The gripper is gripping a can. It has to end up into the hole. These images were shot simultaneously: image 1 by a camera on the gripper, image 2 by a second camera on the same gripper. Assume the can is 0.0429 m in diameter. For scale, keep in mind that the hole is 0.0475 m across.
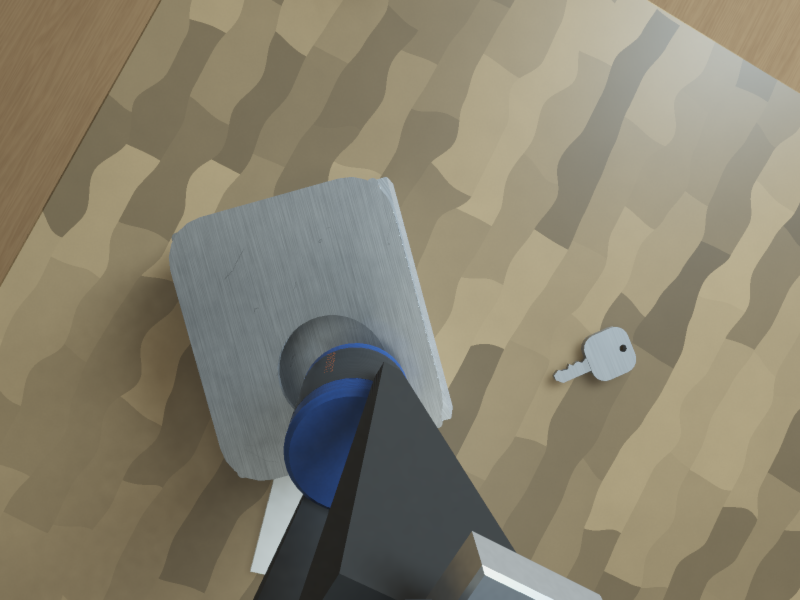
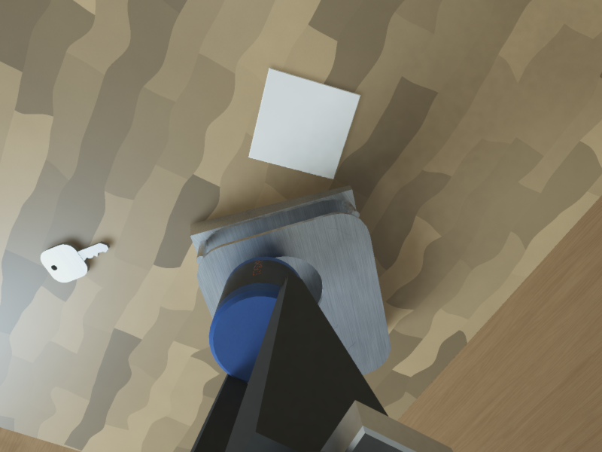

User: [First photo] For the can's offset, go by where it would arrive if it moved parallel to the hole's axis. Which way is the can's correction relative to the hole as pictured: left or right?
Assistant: Left

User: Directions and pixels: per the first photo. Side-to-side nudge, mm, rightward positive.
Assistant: -11.0 mm

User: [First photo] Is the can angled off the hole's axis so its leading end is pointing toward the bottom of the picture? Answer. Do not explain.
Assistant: no

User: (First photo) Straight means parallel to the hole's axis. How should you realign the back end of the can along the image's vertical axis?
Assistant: Tilt it up

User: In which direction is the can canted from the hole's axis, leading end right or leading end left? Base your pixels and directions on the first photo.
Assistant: left

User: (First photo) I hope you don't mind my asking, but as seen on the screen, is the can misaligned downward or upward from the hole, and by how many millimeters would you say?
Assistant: Downward, 7.0 mm
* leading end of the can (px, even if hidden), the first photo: (355, 392)
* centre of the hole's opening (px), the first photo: (332, 370)
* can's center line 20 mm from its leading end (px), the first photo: (354, 413)
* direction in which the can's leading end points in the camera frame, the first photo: [-0.06, -0.21, 0.98]
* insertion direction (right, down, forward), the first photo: [0.03, -0.04, 1.00]
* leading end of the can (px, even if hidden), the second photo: (264, 293)
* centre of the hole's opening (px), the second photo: (282, 293)
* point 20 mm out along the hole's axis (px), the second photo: (287, 314)
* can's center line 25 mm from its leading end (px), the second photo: (262, 313)
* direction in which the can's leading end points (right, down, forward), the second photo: [-0.06, -0.21, 0.98]
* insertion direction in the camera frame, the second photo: [-0.15, -0.38, 0.91]
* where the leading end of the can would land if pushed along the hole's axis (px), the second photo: (263, 284)
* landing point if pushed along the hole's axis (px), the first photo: (358, 387)
